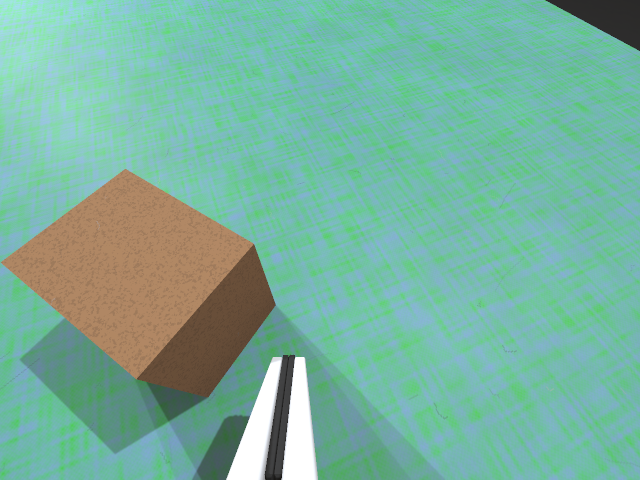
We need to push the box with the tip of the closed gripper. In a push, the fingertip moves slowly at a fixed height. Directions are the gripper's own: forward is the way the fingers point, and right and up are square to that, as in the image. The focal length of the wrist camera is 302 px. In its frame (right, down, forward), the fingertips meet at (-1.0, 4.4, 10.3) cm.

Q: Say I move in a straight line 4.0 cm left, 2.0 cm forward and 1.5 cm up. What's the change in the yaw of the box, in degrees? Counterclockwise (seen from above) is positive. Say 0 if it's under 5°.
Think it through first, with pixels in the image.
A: The push goes from (289, 370) to (188, 300).
In the image, it goes mostly left.
The center of mass is at (168, 288). Projected to the push's height, it's at (155, 276).
The push's line passes through the center of mass.
Pushing left, through the center of mass, slides it with almost no turn.
Answer: 0
